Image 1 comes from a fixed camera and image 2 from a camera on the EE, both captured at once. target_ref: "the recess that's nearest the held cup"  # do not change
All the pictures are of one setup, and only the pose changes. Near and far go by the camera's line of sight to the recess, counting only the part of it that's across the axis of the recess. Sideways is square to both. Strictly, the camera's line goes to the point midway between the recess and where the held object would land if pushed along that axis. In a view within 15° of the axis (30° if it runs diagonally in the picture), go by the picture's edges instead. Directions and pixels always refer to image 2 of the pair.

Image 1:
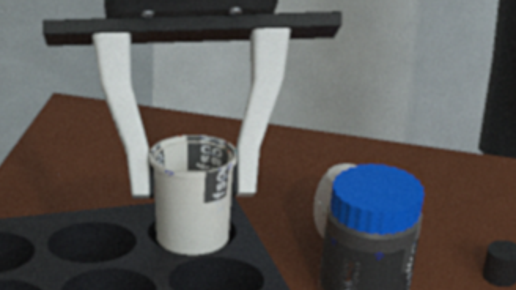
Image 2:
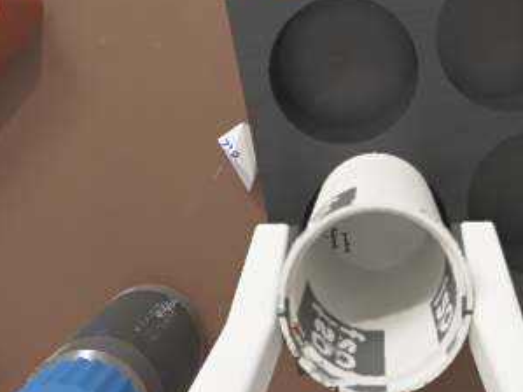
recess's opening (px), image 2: (375, 235)
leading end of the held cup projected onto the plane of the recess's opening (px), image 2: (375, 211)

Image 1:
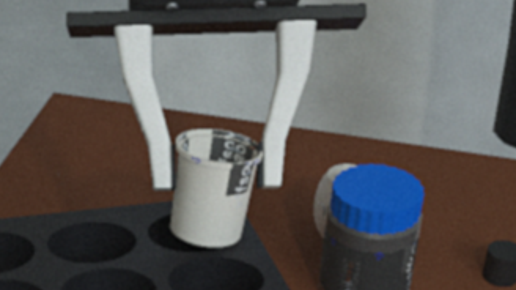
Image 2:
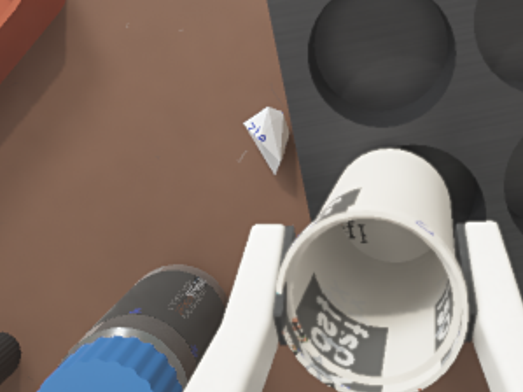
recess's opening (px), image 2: (413, 217)
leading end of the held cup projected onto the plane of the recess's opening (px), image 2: (391, 202)

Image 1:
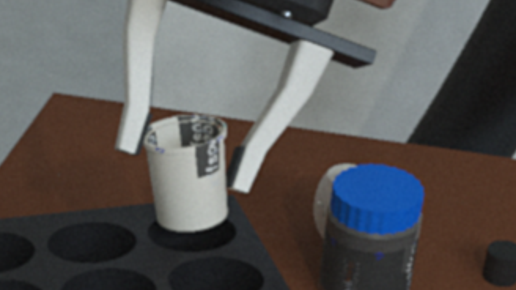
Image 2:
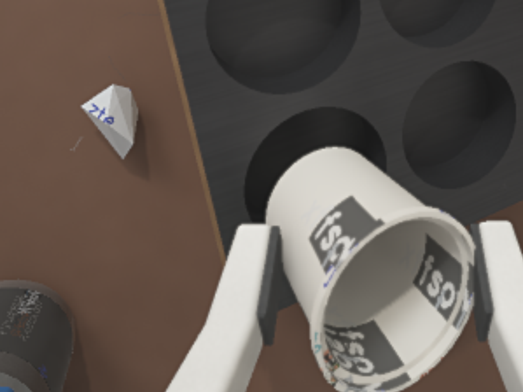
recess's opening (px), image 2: (319, 178)
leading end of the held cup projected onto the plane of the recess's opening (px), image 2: (318, 194)

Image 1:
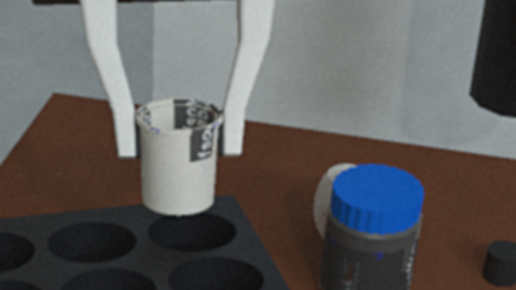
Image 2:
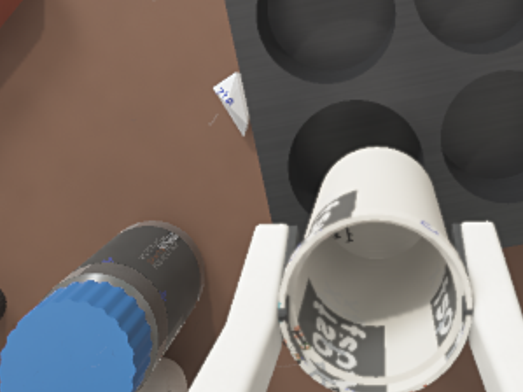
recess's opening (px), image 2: (356, 166)
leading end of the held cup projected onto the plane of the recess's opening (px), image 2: (377, 180)

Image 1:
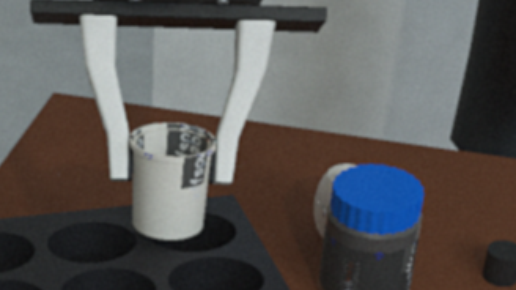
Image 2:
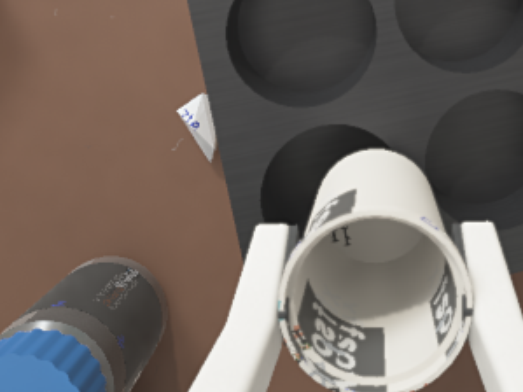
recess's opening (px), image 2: (334, 196)
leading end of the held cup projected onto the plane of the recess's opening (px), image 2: (374, 201)

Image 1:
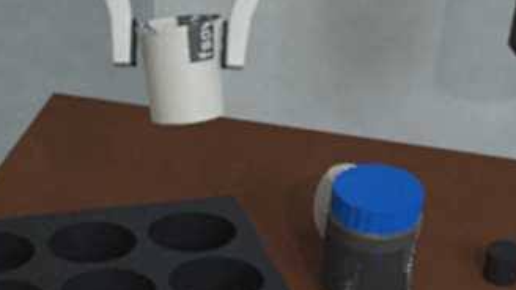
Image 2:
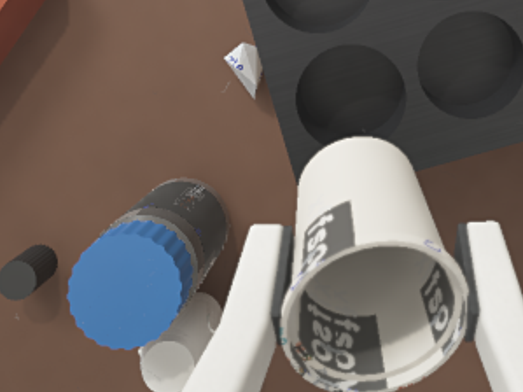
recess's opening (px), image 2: (351, 98)
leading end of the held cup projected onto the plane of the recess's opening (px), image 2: (358, 121)
